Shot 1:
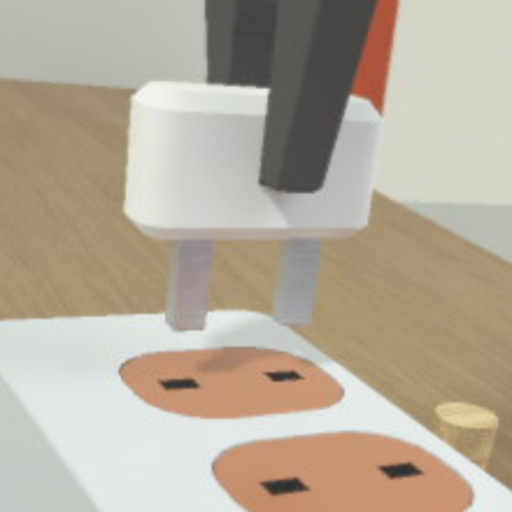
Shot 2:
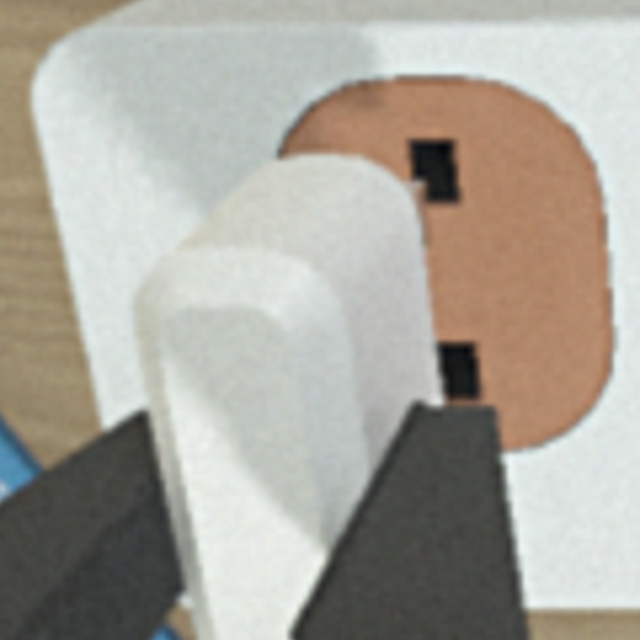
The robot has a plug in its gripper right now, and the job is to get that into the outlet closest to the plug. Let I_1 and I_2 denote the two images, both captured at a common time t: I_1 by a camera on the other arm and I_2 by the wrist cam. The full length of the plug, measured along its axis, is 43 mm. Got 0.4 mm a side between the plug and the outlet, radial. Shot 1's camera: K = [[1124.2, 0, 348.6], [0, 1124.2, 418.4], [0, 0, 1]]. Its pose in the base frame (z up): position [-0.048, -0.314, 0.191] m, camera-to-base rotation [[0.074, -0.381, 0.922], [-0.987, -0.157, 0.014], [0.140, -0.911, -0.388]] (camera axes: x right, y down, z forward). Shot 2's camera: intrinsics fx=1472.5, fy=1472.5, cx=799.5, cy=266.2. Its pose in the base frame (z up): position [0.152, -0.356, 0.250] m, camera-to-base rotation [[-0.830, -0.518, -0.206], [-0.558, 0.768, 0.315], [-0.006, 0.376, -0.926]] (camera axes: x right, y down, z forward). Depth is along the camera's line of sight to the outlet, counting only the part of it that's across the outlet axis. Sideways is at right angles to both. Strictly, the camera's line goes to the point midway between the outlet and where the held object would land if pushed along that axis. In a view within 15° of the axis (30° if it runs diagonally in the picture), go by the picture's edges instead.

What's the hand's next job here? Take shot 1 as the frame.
It's lined up and straight, so slide it straight in.
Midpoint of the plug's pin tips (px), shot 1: (239, 325)
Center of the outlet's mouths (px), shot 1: (233, 380)
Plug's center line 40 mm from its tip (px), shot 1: (262, 107)
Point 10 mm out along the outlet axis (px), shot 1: (238, 330)
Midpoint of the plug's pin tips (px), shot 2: (419, 320)
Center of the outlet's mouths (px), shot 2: (446, 275)
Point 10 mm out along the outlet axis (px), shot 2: (422, 315)
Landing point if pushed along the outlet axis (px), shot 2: (446, 275)
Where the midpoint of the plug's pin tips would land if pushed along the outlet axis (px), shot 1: (233, 380)
